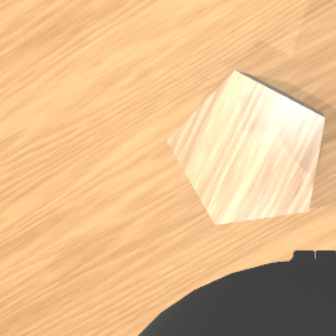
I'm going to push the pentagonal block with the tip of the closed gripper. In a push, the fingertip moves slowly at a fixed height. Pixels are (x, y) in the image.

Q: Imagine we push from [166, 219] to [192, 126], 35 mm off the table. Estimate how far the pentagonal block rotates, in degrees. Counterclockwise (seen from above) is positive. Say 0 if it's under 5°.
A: -29
